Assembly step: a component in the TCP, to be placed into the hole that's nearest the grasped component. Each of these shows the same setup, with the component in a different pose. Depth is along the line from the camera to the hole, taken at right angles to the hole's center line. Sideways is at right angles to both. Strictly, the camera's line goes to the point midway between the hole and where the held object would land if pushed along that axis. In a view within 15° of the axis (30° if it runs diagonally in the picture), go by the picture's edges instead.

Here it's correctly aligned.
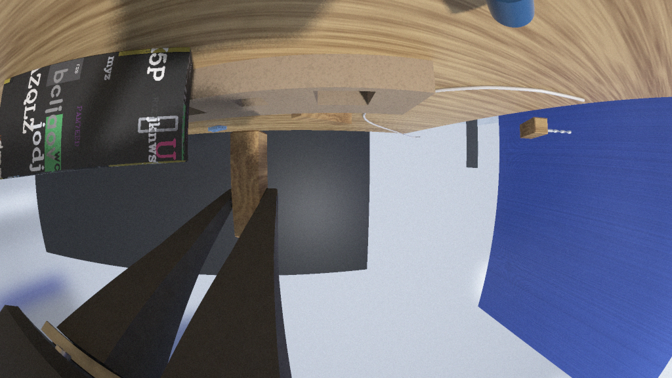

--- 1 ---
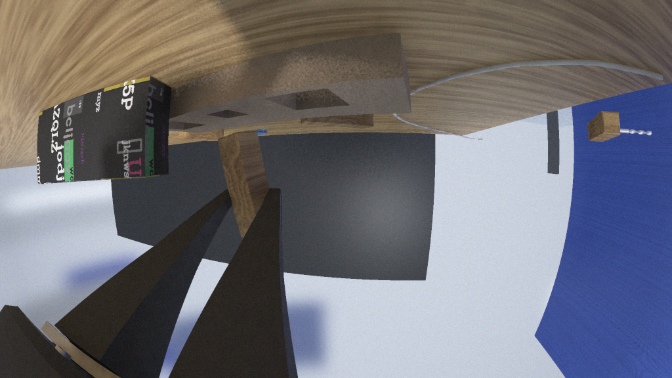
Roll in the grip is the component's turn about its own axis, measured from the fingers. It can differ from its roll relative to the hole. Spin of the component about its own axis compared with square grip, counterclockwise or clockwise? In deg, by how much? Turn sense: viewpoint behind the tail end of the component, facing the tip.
Counterclockwise, 21 deg
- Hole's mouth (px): (227, 114)
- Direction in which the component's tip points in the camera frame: [-0.18, -0.96, -0.19]

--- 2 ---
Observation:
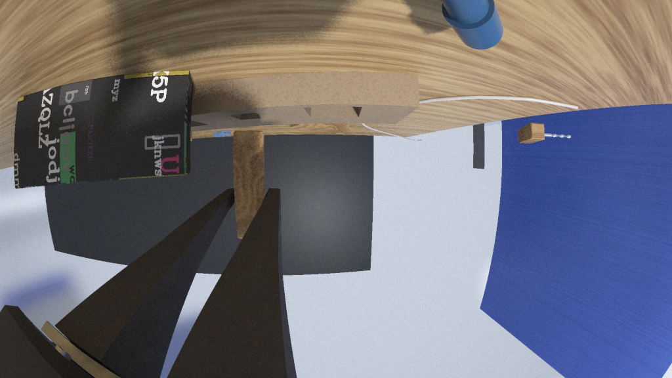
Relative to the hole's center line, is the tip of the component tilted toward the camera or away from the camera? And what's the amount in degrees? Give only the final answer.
0 deg
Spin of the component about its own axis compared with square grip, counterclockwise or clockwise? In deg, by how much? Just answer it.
Clockwise, 16 deg
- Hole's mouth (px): (247, 116)
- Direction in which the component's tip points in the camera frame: [0.00, -0.99, -0.12]

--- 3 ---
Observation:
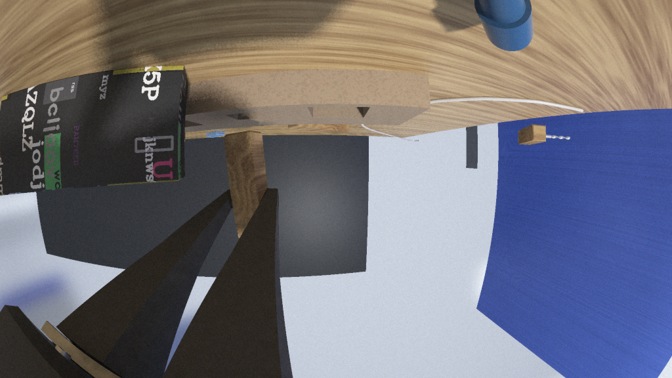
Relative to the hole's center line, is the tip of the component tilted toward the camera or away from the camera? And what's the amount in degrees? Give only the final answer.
Toward, 1 deg
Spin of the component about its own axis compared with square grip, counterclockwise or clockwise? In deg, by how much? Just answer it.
Counterclockwise, 4 deg
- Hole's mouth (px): (245, 116)
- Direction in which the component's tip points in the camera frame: [-0.08, -0.98, -0.17]

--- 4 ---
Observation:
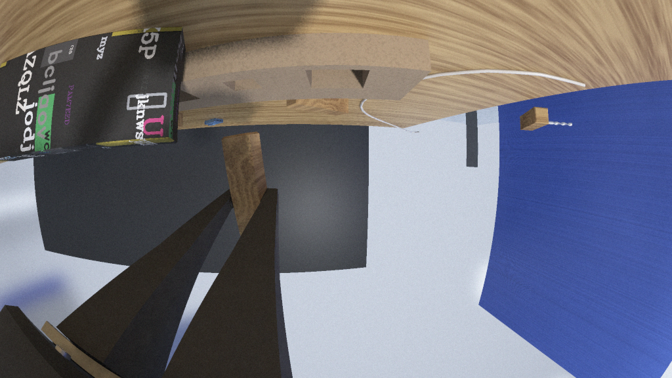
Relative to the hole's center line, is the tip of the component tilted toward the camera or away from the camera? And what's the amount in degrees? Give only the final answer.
Toward, 6 deg
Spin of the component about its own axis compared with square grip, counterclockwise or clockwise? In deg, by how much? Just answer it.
0 deg
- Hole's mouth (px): (242, 85)
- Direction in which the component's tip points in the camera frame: [-0.09, -0.96, -0.26]

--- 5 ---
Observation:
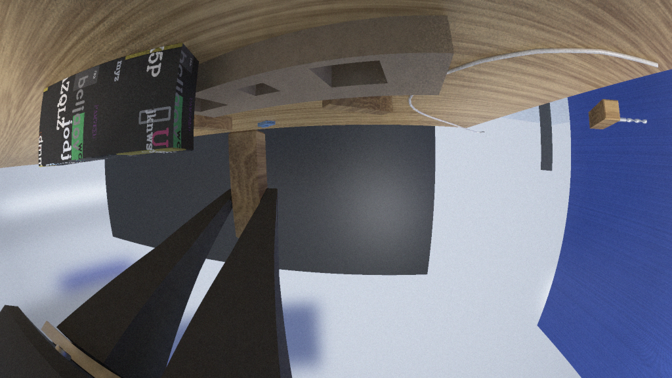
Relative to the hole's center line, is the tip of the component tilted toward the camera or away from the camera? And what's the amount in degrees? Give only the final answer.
Away, 1 deg
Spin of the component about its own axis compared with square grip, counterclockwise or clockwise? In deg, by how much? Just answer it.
0 deg
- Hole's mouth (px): (258, 89)
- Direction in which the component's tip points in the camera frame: [-0.04, -0.99, -0.12]

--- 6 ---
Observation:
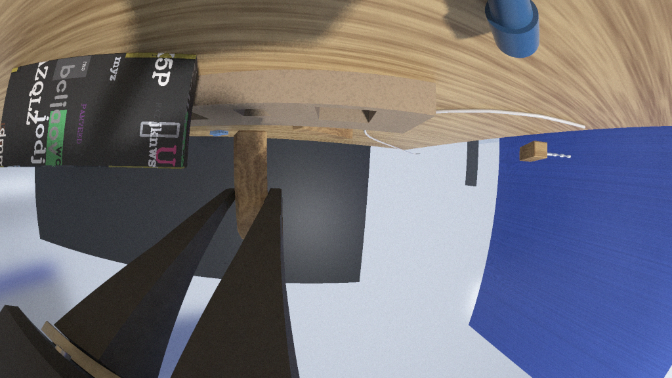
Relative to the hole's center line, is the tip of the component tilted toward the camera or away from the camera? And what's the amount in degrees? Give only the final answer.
Toward, 1 deg
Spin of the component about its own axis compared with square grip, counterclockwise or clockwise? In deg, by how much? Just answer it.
Clockwise, 31 deg
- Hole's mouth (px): (252, 112)
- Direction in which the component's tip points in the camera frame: [0.00, -0.99, -0.12]

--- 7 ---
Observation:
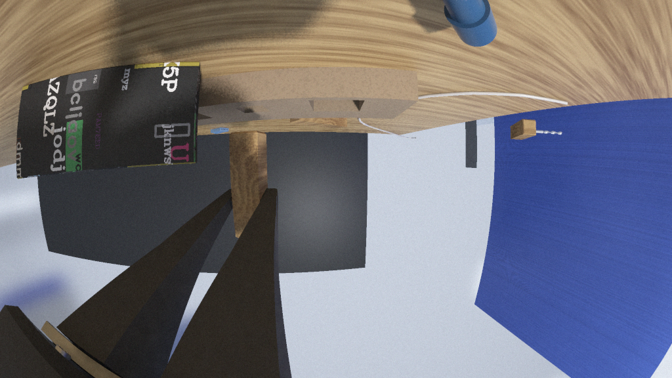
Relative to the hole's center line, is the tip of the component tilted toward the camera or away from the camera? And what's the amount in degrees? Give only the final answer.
Toward, 3 deg
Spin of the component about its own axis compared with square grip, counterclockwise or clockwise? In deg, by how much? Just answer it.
0 deg
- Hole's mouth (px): (252, 109)
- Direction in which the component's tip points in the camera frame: [0.00, -0.99, -0.16]
